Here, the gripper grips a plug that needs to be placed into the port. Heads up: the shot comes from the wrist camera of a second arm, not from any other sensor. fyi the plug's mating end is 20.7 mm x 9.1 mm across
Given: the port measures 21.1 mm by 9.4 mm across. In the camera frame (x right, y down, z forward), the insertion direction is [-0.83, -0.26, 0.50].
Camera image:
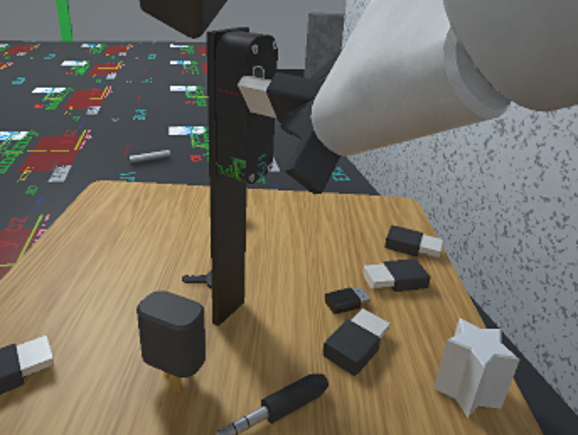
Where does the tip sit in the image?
[248, 92]

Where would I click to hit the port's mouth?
[258, 87]

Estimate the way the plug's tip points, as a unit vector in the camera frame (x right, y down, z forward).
[-0.85, -0.26, 0.46]

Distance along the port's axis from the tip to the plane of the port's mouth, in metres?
0.0005 m

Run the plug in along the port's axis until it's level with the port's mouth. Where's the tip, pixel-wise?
[247, 91]

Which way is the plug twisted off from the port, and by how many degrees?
Counterclockwise, 37°

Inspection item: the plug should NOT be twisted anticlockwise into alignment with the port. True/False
True

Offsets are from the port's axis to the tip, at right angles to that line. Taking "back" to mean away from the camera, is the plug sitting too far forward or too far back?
too far forward
